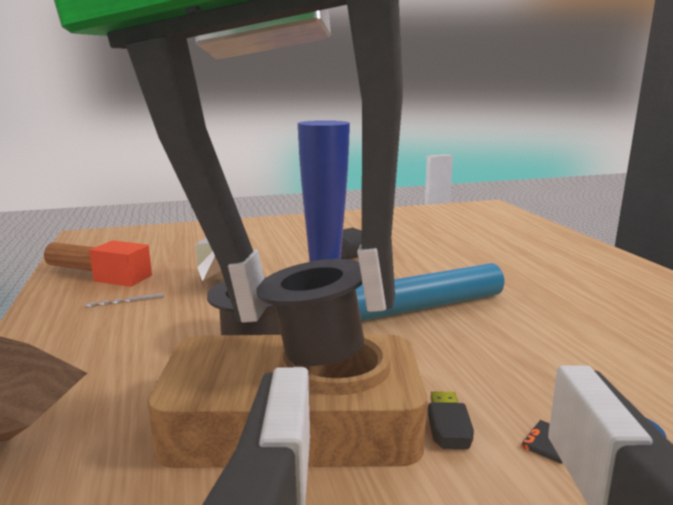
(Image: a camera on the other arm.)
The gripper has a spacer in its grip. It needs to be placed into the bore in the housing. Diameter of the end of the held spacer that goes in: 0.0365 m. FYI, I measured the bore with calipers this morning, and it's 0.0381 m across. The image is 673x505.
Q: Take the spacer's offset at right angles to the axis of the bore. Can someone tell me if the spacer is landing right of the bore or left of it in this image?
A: It's landing left of it.
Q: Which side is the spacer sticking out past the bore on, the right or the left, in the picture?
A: left
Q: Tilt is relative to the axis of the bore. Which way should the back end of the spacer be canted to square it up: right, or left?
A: It should be canted right.
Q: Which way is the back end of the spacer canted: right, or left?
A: It's canted left.
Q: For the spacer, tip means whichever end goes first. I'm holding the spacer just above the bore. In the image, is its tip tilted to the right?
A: Yes
